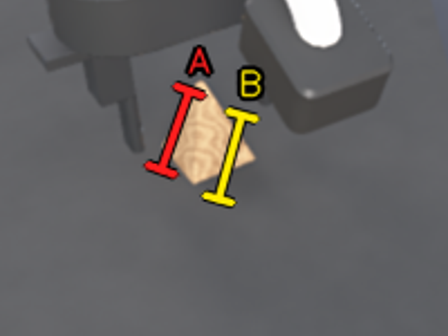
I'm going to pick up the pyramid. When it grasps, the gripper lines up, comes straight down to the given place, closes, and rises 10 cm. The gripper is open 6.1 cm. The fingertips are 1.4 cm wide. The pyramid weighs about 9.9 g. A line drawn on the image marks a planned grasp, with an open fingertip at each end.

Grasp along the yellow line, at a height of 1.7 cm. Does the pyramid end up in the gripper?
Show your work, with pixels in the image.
Open fingertips: [218, 199] and [242, 115]
Way in: clear.
The fingers overlap it by 0.9 cm from their tips.
They only catch its edge, so the first finger pushes it aside.
Answer: No.
